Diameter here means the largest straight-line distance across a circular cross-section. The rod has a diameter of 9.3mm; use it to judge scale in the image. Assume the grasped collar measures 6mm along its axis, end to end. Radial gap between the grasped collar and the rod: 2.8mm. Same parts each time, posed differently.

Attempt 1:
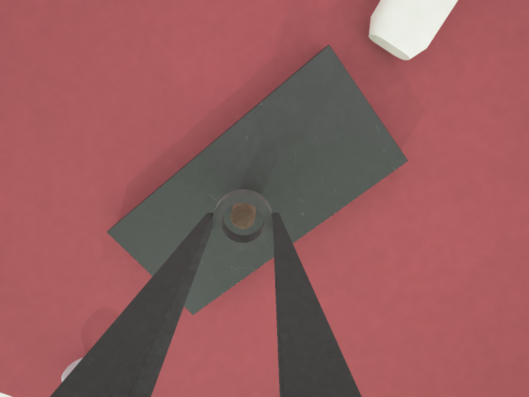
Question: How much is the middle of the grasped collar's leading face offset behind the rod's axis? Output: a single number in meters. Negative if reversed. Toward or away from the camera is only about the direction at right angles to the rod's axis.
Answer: -0.0016
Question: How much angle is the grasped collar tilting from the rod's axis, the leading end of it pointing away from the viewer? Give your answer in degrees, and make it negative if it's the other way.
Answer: 0
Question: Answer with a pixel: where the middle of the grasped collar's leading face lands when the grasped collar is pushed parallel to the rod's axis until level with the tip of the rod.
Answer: (243, 215)

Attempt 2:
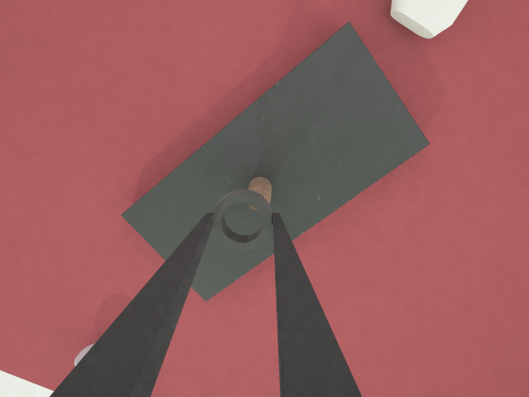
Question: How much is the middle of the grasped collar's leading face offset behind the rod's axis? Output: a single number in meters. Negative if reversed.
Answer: +0.0069
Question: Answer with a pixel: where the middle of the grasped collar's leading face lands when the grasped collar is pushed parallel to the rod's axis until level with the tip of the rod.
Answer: (244, 215)

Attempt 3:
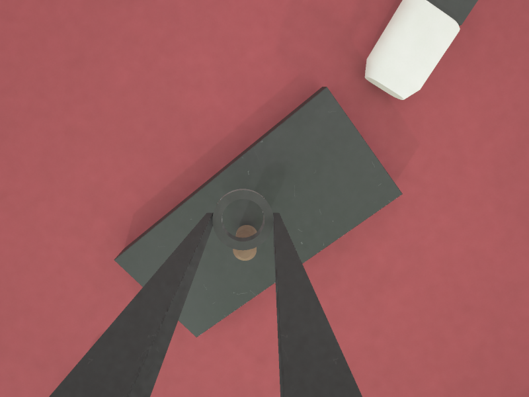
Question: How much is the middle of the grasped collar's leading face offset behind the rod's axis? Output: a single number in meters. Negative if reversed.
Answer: -0.0156
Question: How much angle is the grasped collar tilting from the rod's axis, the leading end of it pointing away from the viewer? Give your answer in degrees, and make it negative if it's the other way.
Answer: +13
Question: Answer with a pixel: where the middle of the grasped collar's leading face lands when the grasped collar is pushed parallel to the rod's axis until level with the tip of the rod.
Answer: (243, 214)

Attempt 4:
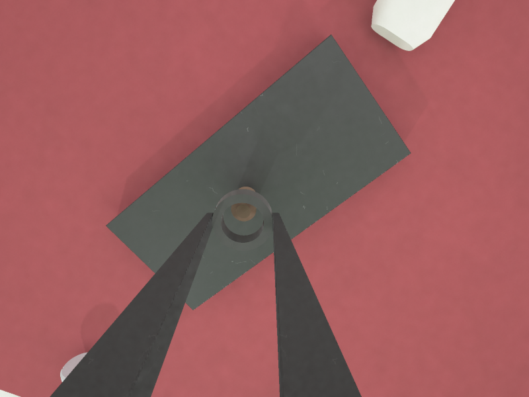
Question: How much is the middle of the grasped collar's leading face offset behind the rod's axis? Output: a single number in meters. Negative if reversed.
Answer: +0.0017
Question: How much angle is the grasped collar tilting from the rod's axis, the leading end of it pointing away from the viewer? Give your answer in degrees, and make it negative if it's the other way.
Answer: 0
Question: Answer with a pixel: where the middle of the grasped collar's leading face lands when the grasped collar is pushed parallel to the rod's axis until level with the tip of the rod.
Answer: (243, 216)

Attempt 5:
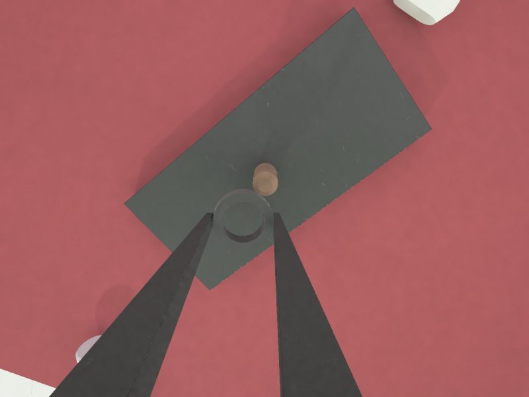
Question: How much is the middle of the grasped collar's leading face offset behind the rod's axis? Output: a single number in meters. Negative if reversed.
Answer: +0.0120
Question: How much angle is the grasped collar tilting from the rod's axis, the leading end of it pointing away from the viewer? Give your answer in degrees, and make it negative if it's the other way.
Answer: +4
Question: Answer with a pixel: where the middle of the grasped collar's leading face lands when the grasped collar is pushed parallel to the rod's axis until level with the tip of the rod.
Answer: (243, 213)

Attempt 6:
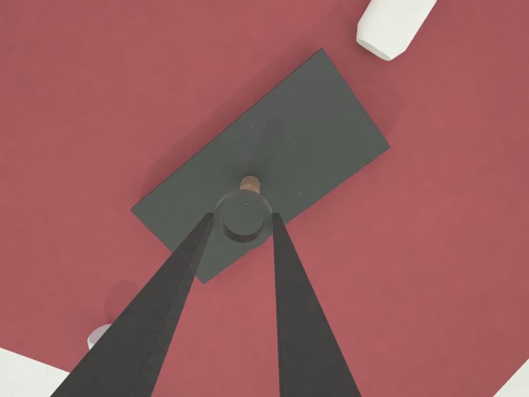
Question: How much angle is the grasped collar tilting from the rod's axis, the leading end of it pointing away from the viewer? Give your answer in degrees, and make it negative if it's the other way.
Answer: 0
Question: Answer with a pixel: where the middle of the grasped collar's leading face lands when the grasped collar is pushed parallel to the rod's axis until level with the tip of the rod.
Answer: (247, 195)

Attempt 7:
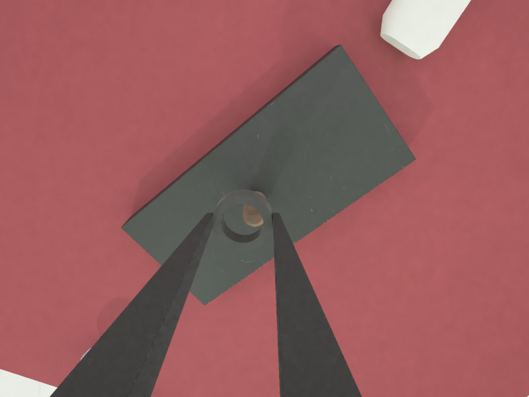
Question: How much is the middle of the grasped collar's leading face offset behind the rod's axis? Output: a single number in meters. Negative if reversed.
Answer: -0.0024
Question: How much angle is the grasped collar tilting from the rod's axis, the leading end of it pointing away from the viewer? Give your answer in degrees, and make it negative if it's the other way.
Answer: +1
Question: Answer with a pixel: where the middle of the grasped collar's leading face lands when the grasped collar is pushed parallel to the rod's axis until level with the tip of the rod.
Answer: (244, 210)

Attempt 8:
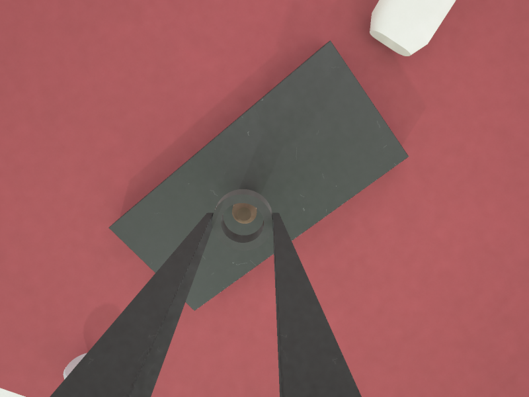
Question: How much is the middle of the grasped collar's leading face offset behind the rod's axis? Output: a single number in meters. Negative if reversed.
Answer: 0.0000
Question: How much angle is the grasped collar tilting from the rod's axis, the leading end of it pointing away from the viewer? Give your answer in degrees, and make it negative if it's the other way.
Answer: 0
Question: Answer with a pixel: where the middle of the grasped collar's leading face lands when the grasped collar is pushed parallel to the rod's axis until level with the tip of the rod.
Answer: (244, 214)
